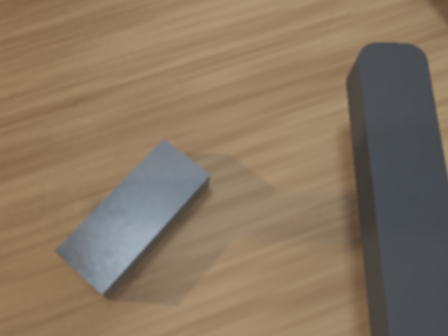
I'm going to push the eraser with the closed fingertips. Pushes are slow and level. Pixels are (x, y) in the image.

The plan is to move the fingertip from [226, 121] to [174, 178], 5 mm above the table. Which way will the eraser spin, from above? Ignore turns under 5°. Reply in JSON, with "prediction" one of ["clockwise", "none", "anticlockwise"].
{"prediction": "none"}
